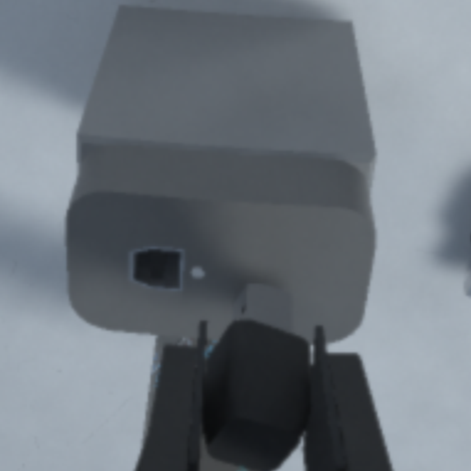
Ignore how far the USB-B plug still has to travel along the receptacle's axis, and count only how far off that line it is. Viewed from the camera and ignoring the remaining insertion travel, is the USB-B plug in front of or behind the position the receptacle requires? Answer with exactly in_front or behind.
behind

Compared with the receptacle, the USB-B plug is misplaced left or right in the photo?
Right

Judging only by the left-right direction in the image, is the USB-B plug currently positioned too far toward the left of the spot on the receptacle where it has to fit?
No

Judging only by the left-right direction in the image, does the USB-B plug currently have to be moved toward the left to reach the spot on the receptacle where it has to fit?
Yes

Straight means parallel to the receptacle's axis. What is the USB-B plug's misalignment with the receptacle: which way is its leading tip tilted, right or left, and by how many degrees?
Right, 2 degrees

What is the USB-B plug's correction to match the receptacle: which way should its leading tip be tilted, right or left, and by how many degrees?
Left, 2 degrees

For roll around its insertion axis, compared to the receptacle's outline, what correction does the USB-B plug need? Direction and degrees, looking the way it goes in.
Counterclockwise 22°
